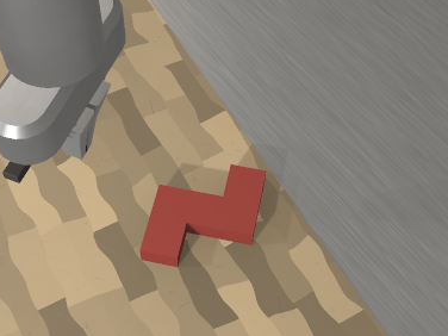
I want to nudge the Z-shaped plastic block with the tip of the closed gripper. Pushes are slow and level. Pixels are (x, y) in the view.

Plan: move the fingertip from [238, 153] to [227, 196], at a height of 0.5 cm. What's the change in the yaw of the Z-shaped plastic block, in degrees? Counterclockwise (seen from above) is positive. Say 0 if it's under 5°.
-13
